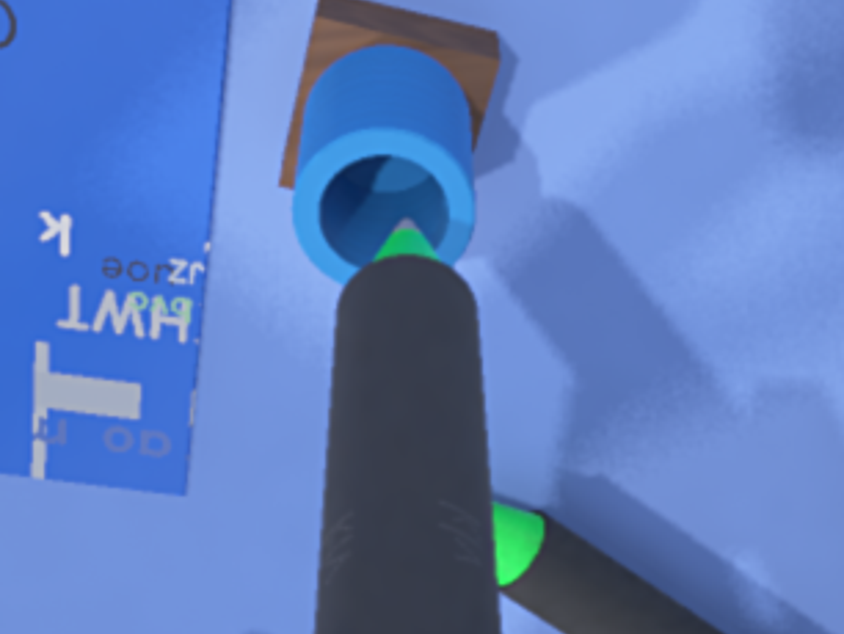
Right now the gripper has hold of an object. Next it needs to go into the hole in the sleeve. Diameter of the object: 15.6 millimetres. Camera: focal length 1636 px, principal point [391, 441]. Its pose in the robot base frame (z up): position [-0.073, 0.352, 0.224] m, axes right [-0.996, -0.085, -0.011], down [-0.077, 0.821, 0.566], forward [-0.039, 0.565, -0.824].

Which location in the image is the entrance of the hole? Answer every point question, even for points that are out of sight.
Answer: [383, 215]
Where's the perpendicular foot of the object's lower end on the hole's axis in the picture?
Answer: [382, 249]
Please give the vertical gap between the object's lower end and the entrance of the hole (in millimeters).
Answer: 9 mm
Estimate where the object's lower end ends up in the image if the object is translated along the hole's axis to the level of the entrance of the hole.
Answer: [406, 191]
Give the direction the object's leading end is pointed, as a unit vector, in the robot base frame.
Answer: [0.01, 0.00, -1.00]
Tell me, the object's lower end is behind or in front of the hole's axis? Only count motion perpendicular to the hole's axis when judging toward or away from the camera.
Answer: in front
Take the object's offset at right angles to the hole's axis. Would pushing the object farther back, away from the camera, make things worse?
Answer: No
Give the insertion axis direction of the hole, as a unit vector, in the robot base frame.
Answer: [0.00, 0.00, -1.00]
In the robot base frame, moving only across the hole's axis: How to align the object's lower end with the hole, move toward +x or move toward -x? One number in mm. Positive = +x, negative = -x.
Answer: 3
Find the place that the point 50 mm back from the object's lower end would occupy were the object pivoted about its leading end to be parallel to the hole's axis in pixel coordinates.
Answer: [404, 467]
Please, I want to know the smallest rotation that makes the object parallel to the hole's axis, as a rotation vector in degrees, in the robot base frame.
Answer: [0, 0, 0]
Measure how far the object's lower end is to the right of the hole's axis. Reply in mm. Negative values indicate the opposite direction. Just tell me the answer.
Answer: 3
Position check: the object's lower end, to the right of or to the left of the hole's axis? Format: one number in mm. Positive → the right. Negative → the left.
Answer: 3
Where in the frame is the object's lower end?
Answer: [406, 225]
